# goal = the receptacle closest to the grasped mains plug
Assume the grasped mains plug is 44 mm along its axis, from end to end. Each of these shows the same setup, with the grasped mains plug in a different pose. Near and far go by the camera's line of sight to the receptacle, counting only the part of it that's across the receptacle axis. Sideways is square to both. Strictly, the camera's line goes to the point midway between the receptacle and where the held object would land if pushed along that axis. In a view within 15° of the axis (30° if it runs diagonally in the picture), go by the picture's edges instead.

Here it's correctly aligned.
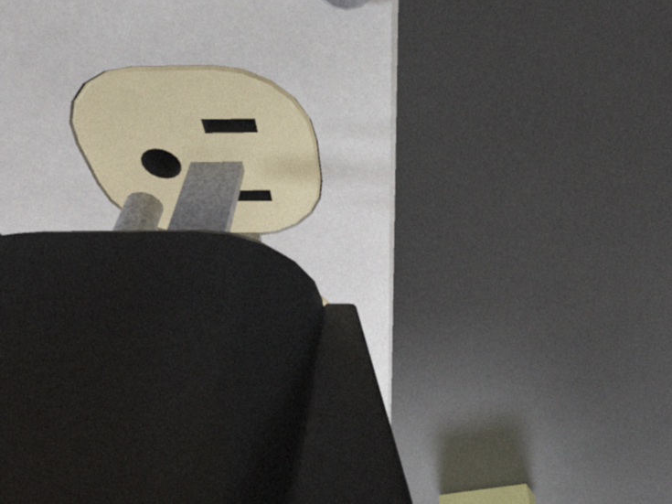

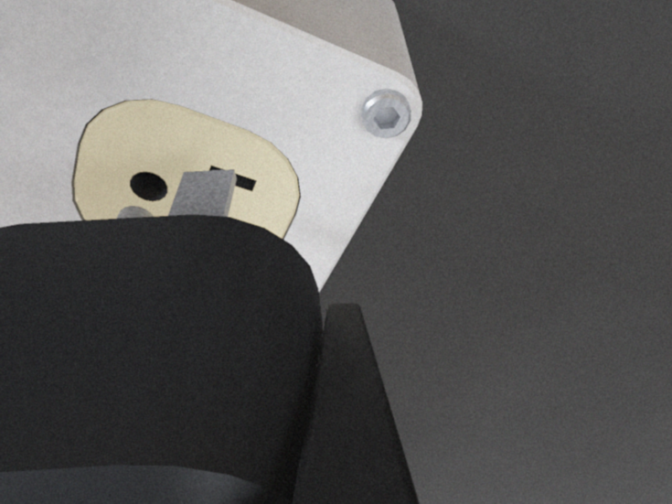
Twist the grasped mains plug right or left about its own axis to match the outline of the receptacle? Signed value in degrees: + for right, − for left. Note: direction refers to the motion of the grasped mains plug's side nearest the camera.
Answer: +27
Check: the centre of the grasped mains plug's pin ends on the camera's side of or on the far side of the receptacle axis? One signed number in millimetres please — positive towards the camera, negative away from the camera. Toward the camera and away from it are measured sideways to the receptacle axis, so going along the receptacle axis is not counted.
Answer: +6.0
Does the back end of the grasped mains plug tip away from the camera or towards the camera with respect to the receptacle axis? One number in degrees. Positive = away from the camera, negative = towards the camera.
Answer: 0
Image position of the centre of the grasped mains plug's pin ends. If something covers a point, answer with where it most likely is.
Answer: (182, 215)

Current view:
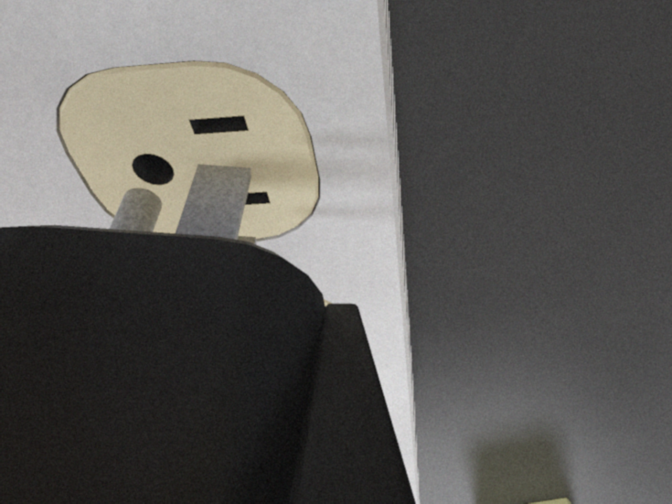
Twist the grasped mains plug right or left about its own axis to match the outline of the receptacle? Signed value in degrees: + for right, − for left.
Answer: -11
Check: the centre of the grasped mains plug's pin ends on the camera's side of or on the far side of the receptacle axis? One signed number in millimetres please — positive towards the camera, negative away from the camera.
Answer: -1.4
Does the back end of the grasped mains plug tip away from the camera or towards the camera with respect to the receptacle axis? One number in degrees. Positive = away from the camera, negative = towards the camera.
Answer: +1
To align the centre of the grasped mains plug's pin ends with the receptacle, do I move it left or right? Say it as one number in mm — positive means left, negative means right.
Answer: +0.9
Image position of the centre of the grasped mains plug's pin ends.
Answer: (190, 202)

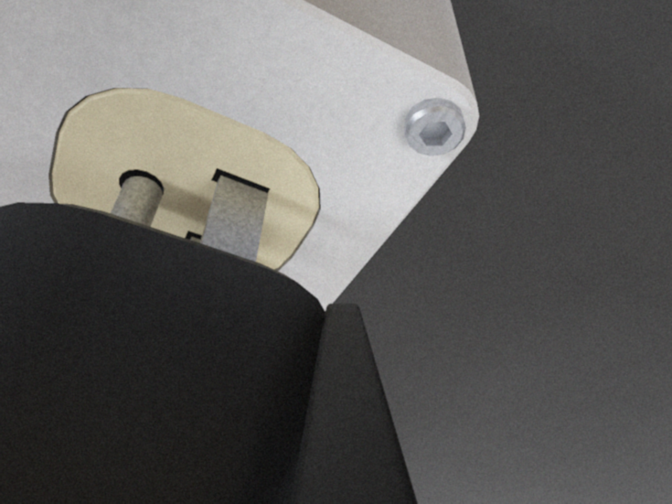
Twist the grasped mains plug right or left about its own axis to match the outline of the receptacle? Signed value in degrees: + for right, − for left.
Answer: 0
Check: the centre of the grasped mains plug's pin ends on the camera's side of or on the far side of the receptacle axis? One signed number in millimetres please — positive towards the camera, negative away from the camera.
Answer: 0.0
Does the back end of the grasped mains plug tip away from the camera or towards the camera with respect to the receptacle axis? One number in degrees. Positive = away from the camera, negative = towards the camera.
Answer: 0
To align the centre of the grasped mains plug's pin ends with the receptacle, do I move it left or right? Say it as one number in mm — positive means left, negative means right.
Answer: +0.4
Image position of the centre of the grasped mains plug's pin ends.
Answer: (189, 204)

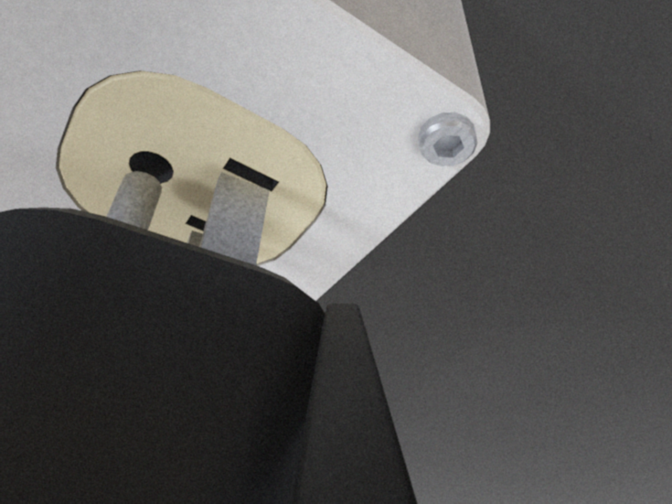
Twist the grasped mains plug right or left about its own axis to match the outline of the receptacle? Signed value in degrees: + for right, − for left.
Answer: +6
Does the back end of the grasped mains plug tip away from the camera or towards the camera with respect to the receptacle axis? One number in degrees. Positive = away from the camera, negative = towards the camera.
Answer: +2
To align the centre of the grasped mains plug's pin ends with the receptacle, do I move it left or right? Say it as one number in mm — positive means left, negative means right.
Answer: -0.2
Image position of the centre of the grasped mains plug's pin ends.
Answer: (189, 199)
